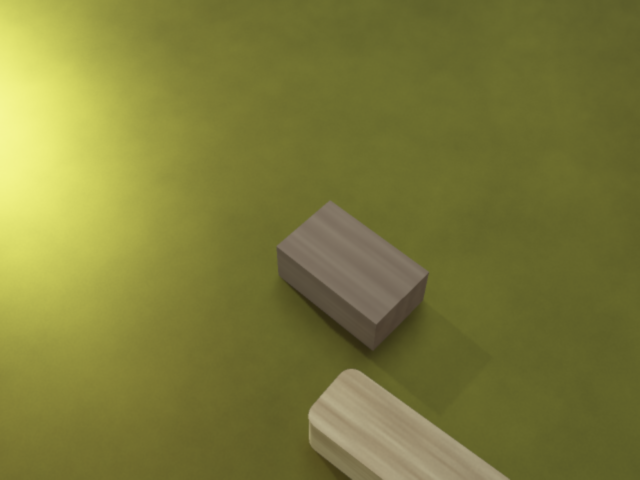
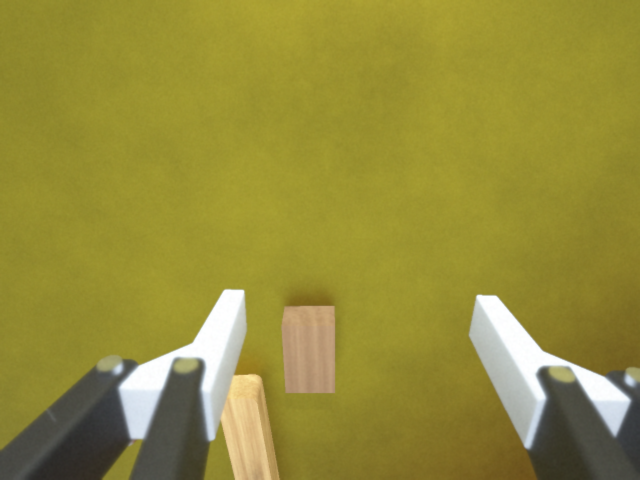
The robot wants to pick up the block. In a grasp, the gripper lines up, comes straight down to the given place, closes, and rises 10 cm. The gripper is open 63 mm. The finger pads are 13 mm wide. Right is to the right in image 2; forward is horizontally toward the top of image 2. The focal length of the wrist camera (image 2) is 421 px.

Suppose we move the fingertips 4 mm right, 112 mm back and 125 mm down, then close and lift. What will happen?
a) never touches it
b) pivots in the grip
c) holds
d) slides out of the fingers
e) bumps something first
e

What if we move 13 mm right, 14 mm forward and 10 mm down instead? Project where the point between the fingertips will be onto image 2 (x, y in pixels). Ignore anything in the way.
[403, 253]

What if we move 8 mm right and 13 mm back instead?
[385, 350]
